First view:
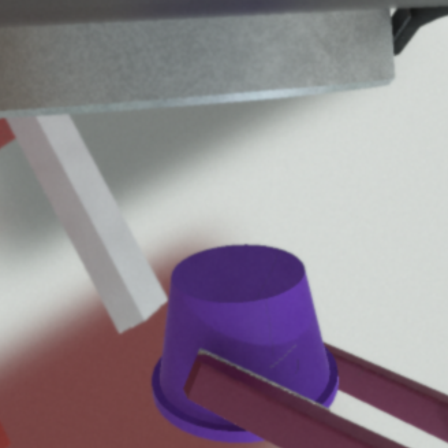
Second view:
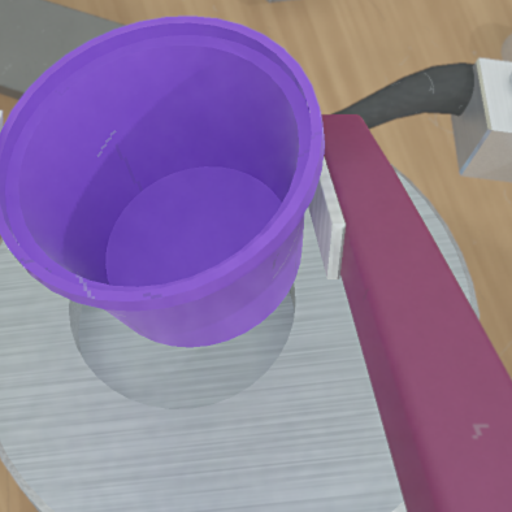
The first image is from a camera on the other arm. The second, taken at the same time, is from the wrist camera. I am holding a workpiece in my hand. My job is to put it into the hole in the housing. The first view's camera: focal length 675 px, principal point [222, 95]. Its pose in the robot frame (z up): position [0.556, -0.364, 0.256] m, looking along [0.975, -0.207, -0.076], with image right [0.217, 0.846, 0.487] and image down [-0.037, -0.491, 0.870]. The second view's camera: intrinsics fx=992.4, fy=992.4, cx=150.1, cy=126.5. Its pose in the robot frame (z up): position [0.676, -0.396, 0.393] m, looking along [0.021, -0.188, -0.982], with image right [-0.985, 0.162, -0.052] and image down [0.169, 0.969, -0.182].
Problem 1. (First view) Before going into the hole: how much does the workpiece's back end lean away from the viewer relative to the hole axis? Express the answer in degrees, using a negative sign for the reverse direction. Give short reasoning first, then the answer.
Leading end at [238, 270]
10 mm back along its center line: [241, 321]
If it were straight, that would be at [242, 325]
The difference has a component of 3.1 px away from the viewer
At about 1.97 px/mm, that's 3.1 / 1.97 = 1.6 mm
Its back end leans asin(1.6 / 10) = 9° that way, so its leading end points toward the viewer
Answer: 9

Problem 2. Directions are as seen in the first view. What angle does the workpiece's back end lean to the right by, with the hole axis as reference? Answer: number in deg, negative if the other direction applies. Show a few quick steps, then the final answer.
Leading end at [238, 270]
10 mm back along its center line: [241, 321]
If it were straight, that would be at [242, 325]
The difference has a component of 0.4 px to the left
At about 5.46 px/mm, that's 0.4 / 5.46 = 0.1 mm
Its back end leans asin(0.1 / 10) = 1° that way, so its leading end points to the right
Answer: -1

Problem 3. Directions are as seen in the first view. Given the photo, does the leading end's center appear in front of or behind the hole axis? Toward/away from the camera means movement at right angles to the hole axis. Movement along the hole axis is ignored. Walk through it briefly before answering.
The first view: leading end at [238, 270], hole at [177, 99]
The second view: leading end at [198, 250], hole at [180, 298]
Let g be the gap along the axis, d the offset away from the first view's camera, and s the offset to the right in the first view
s ≈ 8.7 mm
In the first view it looks 31.8 mm out along the axis: 1.0 g - 0.02 d = 31.8
In the second view it looks 3.2 mm across the axis (right is positive): -0.96 d - 0.29 s = 3.2
Solving: g = 31.7 mm, d = -6.0 mm
Answer: in front
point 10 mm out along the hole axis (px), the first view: [181, 152]
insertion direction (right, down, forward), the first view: [-0.08, -1.00, -0.02]
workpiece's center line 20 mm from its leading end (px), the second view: [153, 154]
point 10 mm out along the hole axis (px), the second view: [174, 266]
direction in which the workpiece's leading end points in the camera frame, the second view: [0.27, 0.58, 0.77]
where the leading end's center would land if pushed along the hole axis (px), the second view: [215, 356]
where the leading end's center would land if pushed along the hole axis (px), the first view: [224, 96]

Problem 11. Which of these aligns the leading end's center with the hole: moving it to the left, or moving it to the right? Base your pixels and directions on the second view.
left

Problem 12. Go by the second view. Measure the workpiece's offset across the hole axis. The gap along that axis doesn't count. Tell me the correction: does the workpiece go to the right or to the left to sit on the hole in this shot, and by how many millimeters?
To the left, 3.5 millimeters
